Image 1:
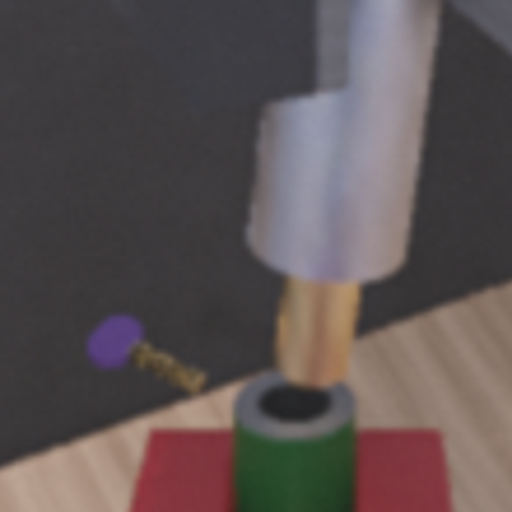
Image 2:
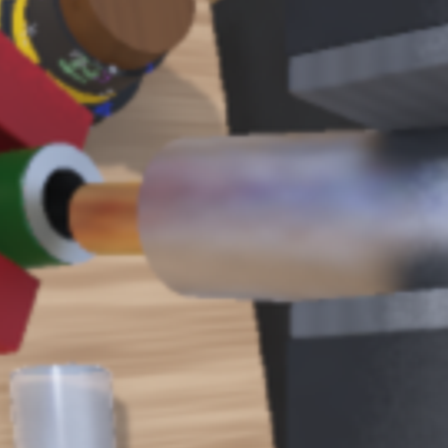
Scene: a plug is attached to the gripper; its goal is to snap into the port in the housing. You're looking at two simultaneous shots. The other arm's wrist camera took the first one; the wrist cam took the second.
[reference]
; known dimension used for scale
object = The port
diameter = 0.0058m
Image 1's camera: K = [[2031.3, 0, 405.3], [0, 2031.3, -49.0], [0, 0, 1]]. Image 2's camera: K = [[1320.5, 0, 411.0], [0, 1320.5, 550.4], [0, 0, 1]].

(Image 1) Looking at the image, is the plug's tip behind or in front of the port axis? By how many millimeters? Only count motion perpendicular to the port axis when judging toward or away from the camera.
1 mm behind
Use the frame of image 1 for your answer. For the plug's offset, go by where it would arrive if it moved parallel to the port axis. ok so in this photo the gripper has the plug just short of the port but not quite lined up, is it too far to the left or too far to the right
too far to the right
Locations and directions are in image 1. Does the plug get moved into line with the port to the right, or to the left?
left
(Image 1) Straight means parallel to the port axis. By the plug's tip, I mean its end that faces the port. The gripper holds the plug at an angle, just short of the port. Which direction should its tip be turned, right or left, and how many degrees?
Right, 6 degrees
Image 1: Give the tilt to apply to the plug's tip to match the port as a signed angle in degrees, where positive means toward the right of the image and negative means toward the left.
+6°
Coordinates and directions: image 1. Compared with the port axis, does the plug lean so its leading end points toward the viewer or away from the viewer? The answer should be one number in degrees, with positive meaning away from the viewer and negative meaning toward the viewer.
-1
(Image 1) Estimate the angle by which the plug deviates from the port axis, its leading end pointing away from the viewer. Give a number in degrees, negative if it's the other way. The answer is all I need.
-1
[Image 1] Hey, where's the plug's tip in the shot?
[310, 375]
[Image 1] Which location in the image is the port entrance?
[295, 403]
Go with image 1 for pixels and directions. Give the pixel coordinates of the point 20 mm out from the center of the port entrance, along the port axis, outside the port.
[295, 161]
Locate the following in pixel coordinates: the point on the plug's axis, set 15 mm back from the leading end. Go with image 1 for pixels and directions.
[333, 195]
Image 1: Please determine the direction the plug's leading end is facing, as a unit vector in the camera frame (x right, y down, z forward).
[-0.13, 0.94, 0.32]
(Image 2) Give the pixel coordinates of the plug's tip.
[88, 218]
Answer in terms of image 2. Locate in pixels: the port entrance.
[68, 204]
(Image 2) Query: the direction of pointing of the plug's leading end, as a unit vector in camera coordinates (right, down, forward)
[-0.83, -0.14, 0.54]
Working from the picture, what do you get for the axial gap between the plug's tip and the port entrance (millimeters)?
2
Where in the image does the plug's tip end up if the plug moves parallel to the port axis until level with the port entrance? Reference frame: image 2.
[70, 221]
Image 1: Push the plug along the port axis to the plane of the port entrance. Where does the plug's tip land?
[310, 398]
